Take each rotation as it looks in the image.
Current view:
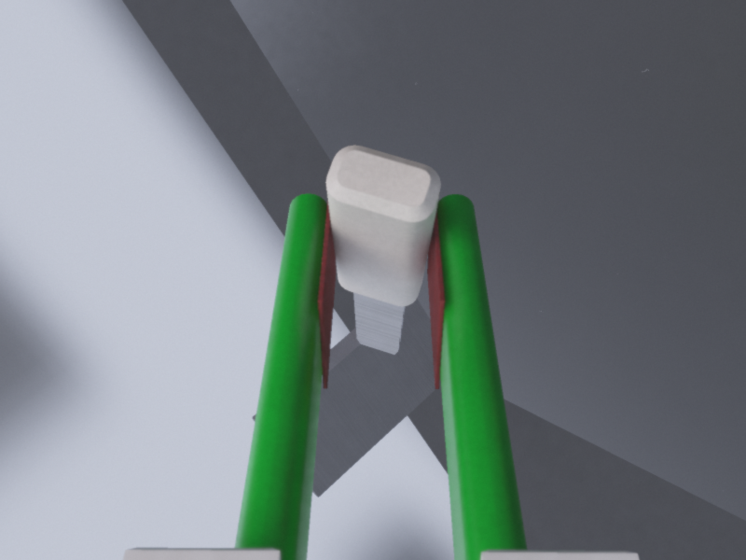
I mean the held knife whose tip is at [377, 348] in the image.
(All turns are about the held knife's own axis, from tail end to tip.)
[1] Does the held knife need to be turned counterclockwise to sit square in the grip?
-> yes
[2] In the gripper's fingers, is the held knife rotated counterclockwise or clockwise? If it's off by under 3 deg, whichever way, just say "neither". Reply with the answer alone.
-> clockwise
